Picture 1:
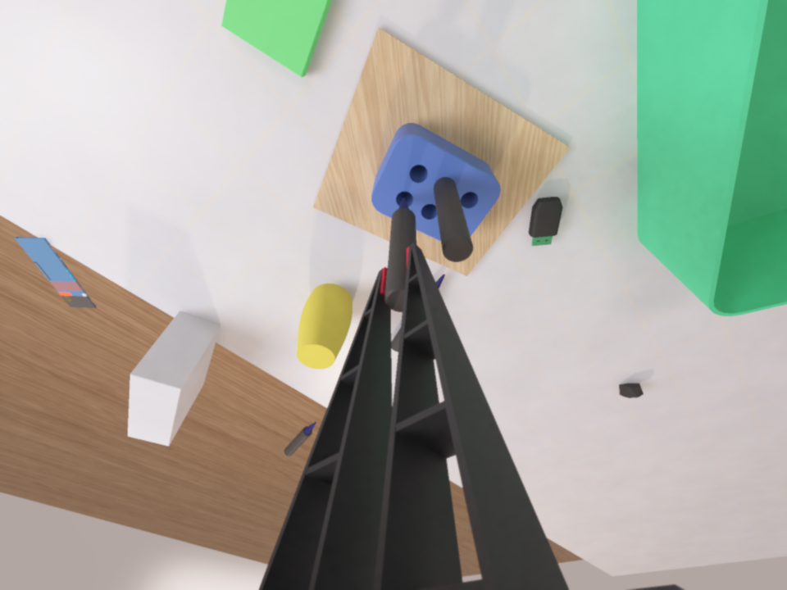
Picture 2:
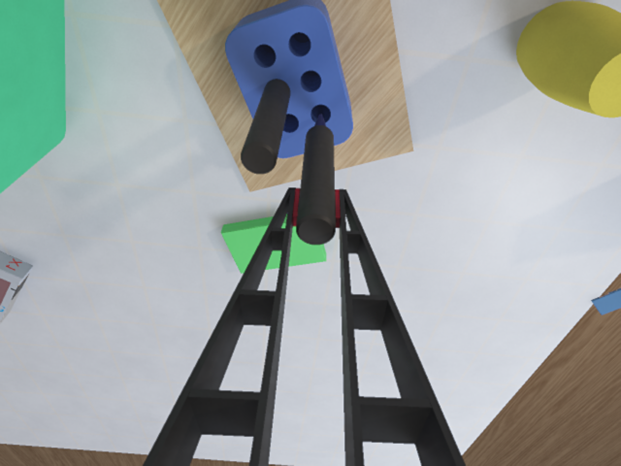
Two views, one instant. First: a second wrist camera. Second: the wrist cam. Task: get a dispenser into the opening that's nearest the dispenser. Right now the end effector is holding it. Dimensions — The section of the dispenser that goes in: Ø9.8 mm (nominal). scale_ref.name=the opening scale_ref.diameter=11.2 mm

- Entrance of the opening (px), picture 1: (404, 199)
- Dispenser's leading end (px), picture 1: (403, 199)
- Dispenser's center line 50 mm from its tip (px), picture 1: (403, 238)
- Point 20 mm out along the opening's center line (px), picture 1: (404, 213)
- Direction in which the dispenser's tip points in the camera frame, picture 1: [0.03, -0.63, 0.77]
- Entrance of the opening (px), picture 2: (320, 114)
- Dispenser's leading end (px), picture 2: (320, 115)
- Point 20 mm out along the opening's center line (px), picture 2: (320, 130)
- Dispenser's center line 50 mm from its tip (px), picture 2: (318, 160)
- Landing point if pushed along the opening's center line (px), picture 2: (320, 115)
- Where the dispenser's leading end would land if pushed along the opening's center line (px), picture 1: (403, 199)

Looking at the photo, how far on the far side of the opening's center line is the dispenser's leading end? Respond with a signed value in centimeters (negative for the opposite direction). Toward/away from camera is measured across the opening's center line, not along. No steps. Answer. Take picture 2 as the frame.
0.06
